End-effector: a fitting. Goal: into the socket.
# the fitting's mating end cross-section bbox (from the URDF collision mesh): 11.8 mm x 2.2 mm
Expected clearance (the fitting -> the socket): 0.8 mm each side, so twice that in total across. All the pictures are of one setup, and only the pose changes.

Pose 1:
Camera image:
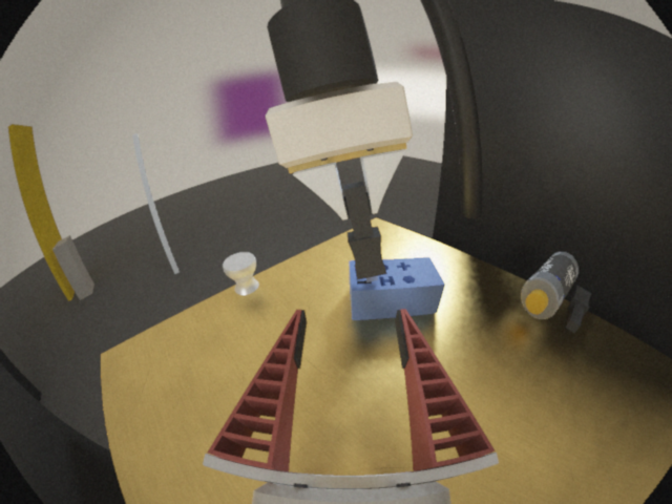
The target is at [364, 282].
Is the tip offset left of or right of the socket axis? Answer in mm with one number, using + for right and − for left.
8.1
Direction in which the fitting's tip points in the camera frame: [0.21, 0.84, 0.51]
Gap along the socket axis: 1.7 mm

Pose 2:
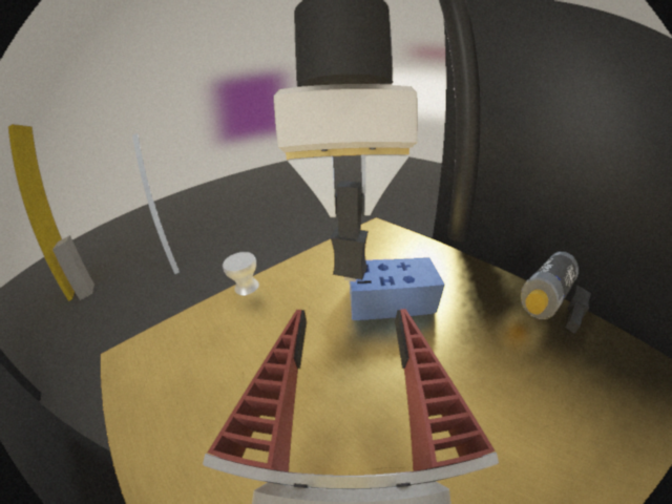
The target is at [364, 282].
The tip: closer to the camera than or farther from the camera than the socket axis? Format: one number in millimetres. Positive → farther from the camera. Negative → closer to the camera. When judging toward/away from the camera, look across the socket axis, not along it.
-1.3
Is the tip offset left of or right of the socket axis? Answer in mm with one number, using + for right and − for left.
-14.1
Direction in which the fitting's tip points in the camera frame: [0.02, 0.82, 0.58]
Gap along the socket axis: 3.4 mm

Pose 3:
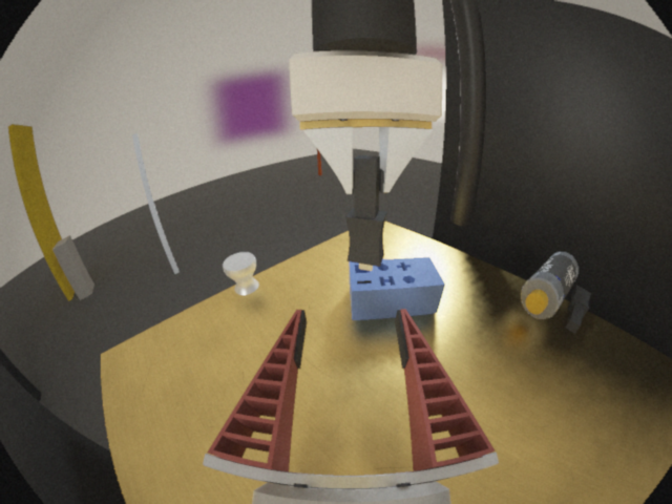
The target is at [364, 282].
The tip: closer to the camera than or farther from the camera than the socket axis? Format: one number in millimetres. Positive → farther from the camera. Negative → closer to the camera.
-12.5
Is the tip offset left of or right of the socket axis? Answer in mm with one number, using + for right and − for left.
1.1
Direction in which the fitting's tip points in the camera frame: [0.03, 0.85, 0.53]
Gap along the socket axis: 25.4 mm

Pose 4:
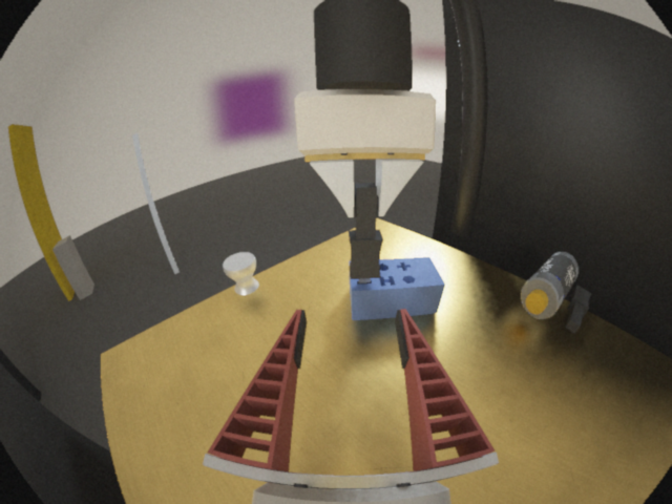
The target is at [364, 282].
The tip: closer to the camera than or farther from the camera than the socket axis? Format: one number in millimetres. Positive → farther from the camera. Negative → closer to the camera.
0.0
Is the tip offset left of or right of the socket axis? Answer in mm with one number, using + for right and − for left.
0.0
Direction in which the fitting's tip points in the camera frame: [0.03, 0.85, 0.53]
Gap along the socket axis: 0.2 mm

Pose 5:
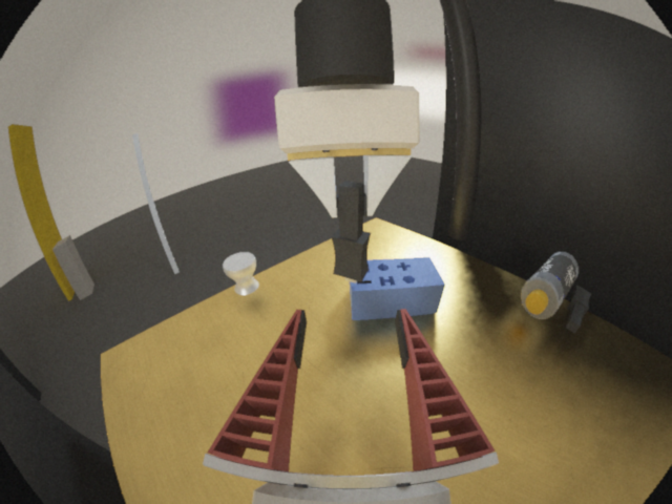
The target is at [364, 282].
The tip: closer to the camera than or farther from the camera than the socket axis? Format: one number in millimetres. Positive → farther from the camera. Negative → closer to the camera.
-2.2
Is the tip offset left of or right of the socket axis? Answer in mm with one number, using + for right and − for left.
-13.3
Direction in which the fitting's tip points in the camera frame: [0.01, 0.82, 0.57]
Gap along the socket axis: 3.1 mm

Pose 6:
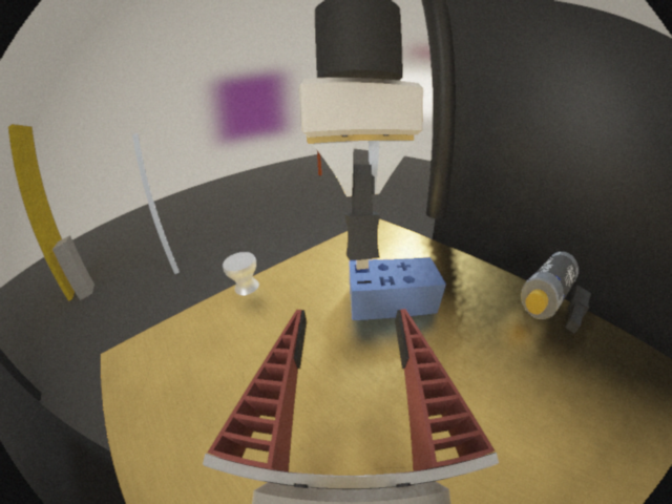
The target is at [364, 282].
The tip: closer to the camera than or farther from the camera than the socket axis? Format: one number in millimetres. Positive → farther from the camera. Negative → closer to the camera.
3.6
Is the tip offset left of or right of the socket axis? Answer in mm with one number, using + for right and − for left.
-1.9
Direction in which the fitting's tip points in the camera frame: [0.03, 0.96, 0.29]
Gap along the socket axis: 14.6 mm

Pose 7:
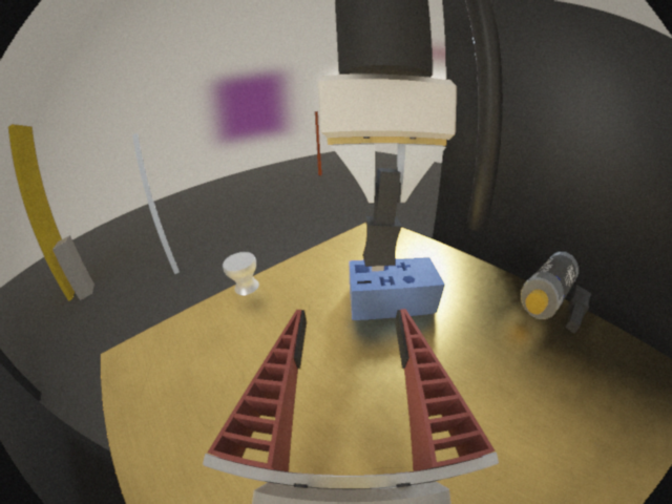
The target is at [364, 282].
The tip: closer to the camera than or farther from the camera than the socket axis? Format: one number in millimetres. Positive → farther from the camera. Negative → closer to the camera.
4.1
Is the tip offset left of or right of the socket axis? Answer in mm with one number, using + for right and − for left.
12.5
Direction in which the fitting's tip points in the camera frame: [-0.03, 0.85, 0.53]
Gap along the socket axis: 12.2 mm
